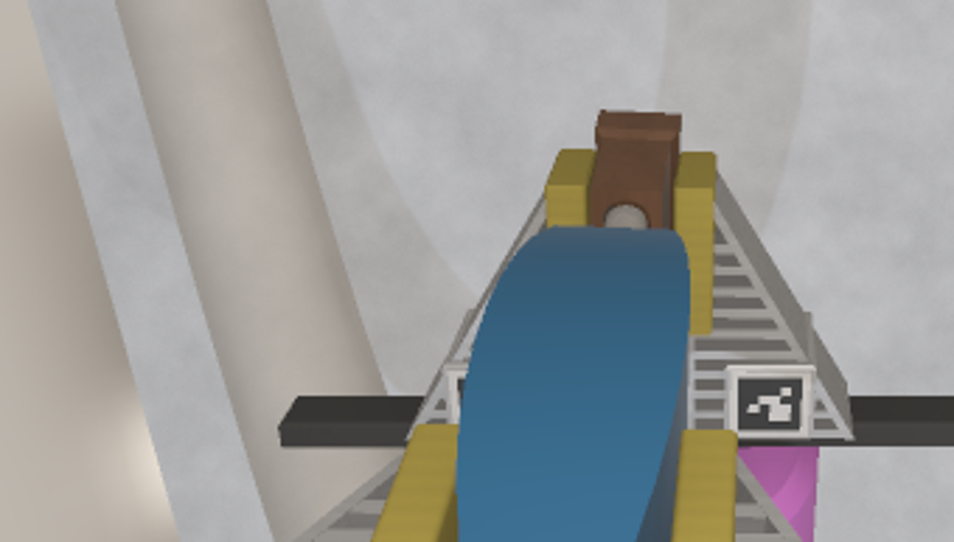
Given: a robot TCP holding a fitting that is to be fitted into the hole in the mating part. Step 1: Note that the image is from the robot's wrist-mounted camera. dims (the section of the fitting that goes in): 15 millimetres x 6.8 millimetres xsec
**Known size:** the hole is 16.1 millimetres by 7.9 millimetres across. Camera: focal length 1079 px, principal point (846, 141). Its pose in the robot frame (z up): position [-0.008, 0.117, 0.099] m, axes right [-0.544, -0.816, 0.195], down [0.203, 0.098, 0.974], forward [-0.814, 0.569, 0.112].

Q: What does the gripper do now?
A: It's lined up and straight, so guide it straight in.
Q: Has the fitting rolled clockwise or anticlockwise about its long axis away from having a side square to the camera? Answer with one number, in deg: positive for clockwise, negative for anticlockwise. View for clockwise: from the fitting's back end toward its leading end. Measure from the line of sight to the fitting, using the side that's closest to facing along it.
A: -9
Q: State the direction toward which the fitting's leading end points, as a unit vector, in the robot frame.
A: [-0.77, 0.50, -0.40]
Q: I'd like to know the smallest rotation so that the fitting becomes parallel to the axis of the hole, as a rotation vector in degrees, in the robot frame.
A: [0, 0, 0]
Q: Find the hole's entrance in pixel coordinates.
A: (627, 240)
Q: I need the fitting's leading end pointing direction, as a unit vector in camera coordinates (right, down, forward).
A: [-0.07, -0.50, 0.87]
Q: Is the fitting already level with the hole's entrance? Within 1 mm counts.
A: yes
